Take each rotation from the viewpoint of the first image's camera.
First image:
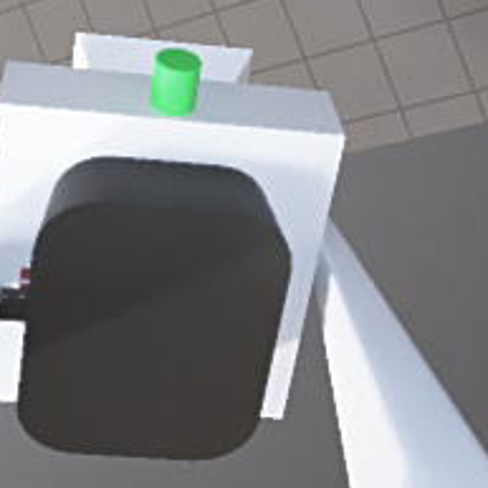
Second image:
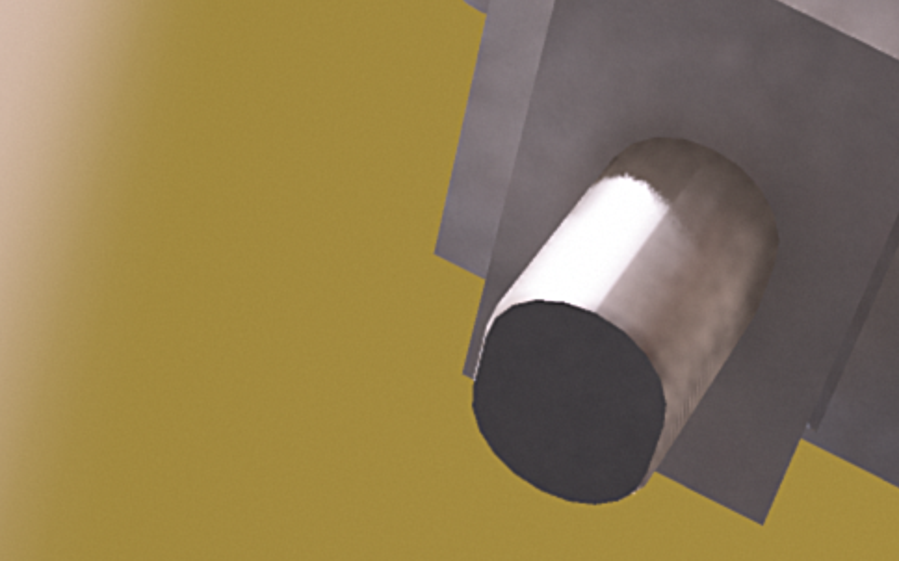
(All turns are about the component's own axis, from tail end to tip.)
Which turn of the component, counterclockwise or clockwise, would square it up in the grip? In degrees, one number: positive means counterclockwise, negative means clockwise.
6.9
